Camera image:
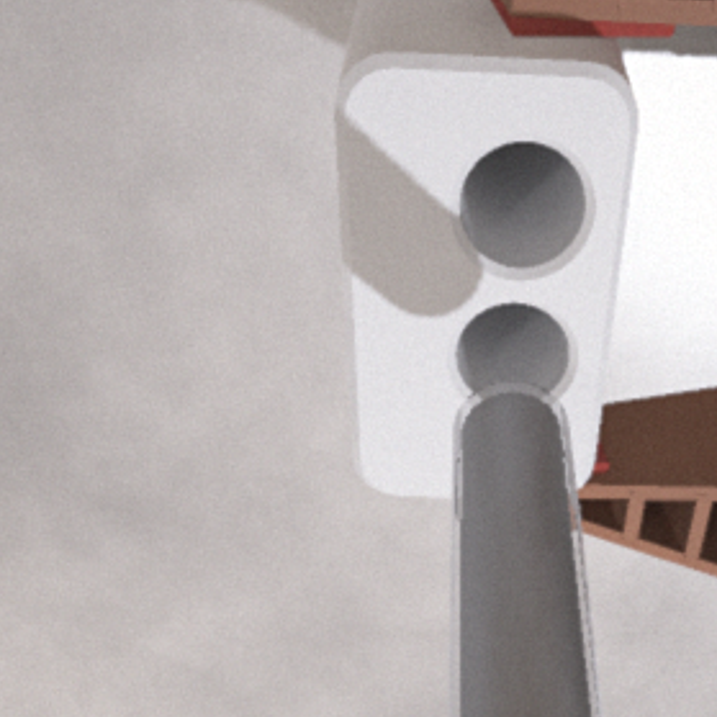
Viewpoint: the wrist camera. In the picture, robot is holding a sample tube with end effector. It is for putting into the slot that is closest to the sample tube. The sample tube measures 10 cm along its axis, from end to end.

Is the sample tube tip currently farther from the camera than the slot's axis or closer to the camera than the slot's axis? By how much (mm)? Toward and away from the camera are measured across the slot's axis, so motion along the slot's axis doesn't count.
4.6 mm closer

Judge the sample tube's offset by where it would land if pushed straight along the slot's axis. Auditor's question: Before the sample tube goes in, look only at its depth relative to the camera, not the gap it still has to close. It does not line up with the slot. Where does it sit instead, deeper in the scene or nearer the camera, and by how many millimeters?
Nearer the camera, 4.6 mm
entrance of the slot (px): x=512, y=360
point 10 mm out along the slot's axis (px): x=515, y=397
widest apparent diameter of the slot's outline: 115 px
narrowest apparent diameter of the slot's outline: 103 px

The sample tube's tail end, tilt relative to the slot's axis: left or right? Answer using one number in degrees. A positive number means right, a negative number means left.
0
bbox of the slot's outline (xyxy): [455, 306, 570, 410]
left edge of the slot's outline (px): x=455, y=364
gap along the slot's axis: 24.5 mm
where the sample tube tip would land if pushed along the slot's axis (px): x=505, y=331
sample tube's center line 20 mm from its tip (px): x=515, y=526
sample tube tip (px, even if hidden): x=510, y=428
